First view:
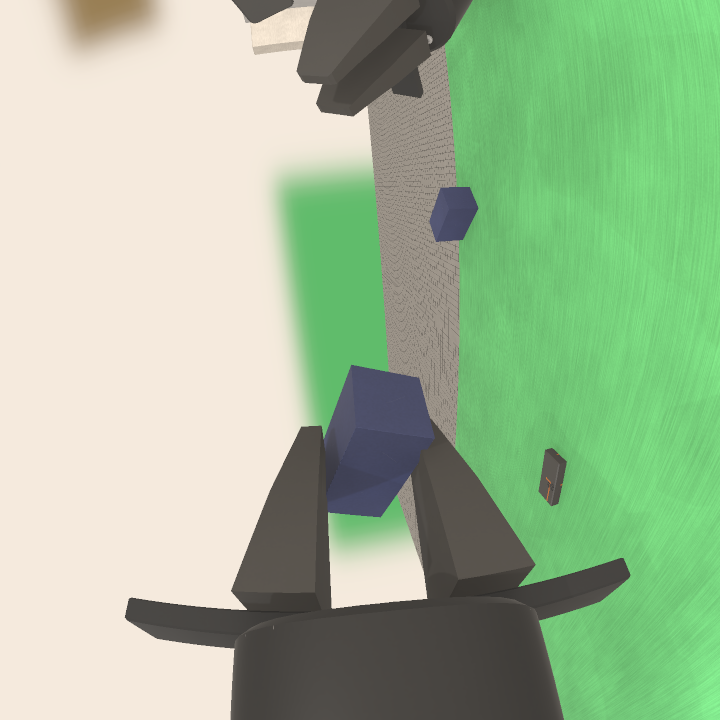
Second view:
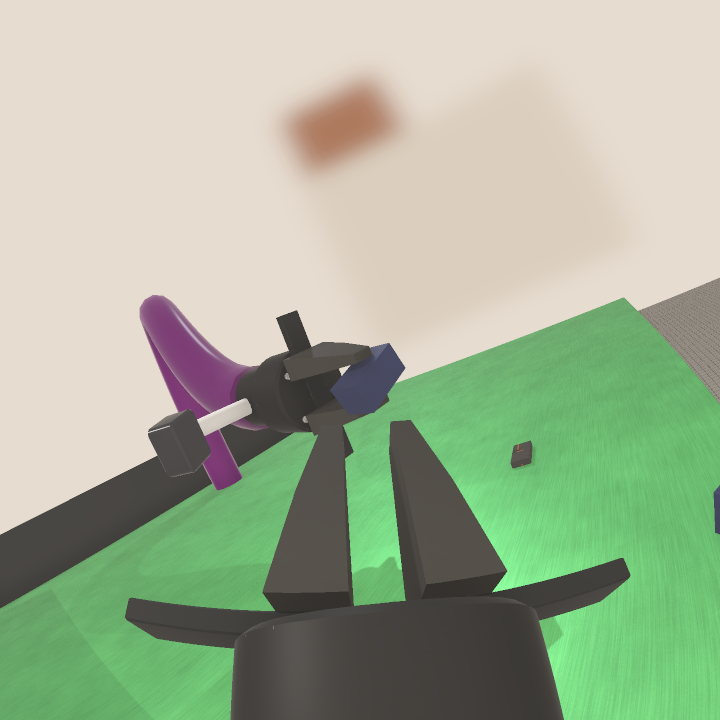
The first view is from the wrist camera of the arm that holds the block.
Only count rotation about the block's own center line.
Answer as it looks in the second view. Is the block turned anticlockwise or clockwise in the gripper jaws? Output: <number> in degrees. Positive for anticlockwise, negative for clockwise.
18

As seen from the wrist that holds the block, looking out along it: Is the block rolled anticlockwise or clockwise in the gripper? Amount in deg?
18° clockwise

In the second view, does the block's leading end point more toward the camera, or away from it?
Toward

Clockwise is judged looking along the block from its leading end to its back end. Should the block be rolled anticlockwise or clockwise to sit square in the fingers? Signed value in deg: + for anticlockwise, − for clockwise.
-18
